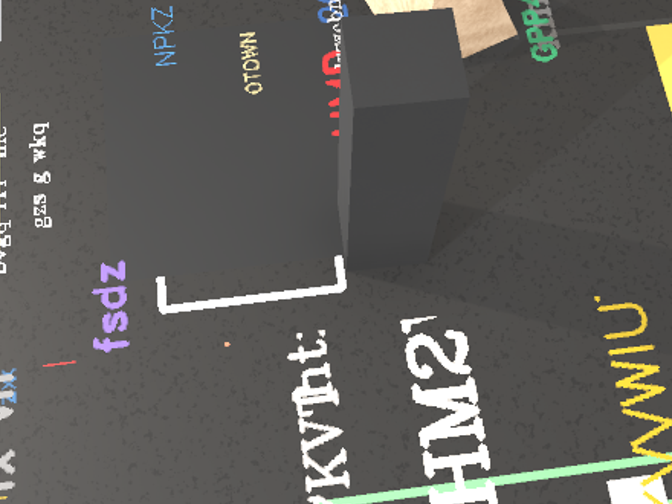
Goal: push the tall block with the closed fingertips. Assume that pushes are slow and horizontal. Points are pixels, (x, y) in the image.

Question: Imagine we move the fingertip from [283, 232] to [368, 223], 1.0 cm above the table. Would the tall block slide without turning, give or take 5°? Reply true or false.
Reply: true
